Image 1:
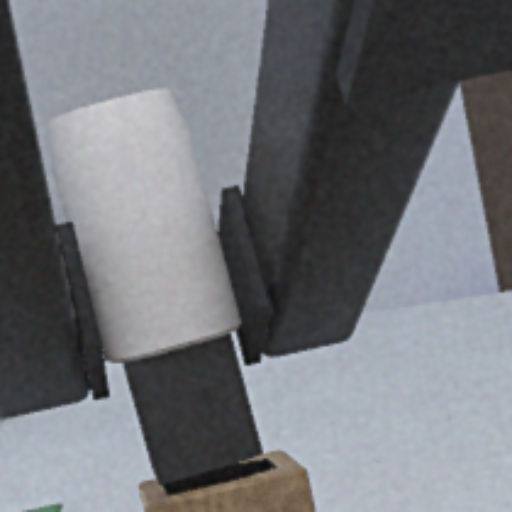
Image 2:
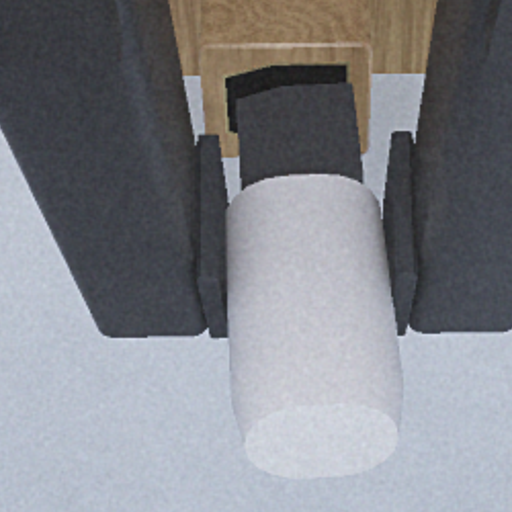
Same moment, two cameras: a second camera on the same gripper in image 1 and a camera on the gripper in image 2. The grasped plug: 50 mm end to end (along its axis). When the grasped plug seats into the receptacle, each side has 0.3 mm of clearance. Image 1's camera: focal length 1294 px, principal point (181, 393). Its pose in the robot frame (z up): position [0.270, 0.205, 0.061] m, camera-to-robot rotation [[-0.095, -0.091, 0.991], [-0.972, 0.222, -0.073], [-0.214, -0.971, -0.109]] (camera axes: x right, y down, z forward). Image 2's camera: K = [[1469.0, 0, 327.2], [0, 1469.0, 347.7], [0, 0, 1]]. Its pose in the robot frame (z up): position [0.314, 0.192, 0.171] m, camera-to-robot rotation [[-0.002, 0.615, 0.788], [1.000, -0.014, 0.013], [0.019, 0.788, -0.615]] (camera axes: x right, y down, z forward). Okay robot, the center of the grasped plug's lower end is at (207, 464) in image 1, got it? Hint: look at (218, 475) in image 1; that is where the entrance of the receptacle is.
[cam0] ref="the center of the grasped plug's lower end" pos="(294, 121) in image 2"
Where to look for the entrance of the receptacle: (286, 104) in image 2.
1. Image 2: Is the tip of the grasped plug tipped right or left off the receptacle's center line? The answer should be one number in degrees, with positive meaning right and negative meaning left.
-3.0
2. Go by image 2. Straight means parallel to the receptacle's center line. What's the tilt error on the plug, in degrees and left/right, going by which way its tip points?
3.0° left
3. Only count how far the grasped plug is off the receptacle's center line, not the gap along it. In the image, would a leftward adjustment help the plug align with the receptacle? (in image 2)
Yes
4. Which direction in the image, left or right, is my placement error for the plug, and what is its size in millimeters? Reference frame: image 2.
Right, 1.0 mm
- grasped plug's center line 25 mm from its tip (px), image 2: (307, 266)
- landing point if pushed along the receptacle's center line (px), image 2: (294, 112)
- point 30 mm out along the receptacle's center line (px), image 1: (171, 261)
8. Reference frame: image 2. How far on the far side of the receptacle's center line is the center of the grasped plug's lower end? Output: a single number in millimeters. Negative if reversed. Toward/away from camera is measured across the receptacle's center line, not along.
1.4
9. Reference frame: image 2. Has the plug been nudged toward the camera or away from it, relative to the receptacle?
Away from it
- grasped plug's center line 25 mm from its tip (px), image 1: (159, 289)
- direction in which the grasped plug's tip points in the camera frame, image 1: [0.26, 0.96, 0.11]
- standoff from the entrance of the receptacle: 1.6 mm
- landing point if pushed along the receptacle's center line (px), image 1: (210, 475)
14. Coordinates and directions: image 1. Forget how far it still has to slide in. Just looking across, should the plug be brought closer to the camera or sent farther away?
closer
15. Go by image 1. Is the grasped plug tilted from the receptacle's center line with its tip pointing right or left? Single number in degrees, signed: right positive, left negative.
3.0
